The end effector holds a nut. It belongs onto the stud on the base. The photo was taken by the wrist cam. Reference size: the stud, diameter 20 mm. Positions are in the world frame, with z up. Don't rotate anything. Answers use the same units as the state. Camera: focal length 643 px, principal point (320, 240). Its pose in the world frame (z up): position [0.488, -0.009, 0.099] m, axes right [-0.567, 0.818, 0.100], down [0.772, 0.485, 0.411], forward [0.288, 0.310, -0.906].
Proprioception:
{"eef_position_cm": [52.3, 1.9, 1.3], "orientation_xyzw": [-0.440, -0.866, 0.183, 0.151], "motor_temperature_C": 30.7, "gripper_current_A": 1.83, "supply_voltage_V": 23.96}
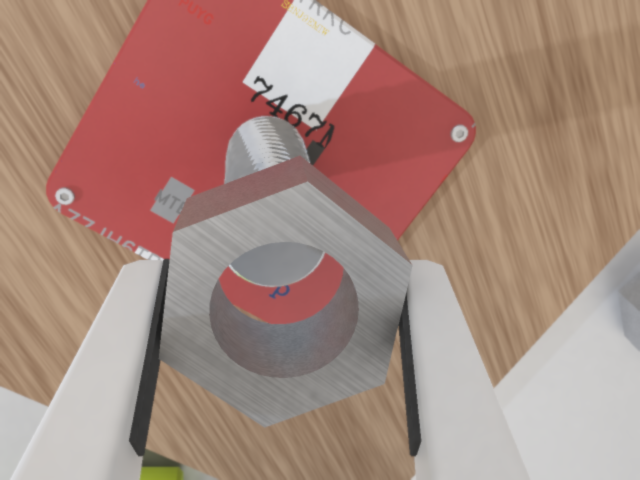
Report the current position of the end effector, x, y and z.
[52.3, 1.9, 1.3]

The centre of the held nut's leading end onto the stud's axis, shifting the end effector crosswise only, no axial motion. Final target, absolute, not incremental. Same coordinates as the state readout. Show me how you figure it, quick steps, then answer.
Now at [52.3, 1.9, 1.3]
Move by [0.0, -0.1, 0.0]
x: 52.3 + 0.0 = 52.3
y: 1.9 - 0.1 = 1.8
z: 1.3 + 0.0 = 1.3
Answer: [52.3, 1.8, 1.3]
